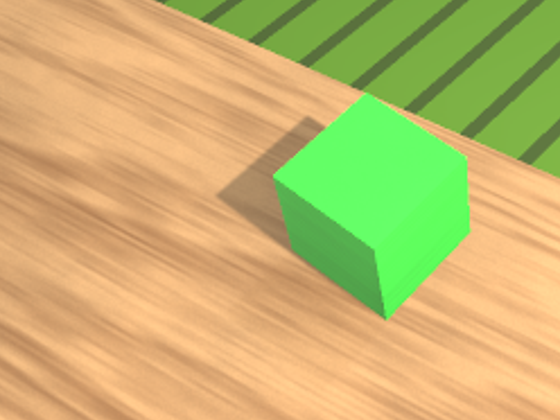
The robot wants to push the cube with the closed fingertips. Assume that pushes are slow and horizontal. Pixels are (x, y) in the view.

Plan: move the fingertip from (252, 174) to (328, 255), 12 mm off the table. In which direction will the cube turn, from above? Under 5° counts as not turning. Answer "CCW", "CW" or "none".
CCW
